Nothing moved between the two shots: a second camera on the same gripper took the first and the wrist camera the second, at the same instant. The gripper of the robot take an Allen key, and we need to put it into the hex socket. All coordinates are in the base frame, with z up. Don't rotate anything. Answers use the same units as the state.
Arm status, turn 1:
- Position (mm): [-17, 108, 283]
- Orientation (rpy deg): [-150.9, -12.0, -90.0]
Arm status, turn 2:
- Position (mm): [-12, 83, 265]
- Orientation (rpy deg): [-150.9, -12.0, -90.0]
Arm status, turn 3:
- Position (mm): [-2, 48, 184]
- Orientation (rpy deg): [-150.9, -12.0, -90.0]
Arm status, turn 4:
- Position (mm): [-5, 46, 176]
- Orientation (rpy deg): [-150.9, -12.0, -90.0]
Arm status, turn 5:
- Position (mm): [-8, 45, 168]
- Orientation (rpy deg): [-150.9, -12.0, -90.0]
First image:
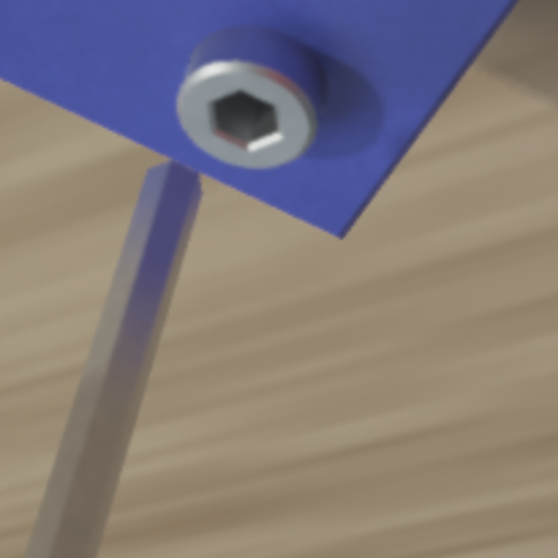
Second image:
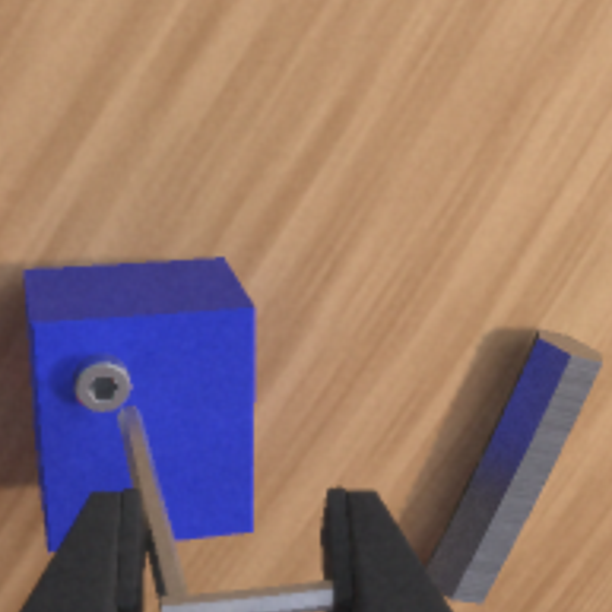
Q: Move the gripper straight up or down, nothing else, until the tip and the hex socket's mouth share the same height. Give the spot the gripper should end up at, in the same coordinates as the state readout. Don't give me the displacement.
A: [-8, 45, 161]
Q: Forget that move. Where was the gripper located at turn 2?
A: [-12, 83, 265]
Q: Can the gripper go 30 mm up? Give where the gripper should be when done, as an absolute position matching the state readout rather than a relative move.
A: [-8, 45, 198]
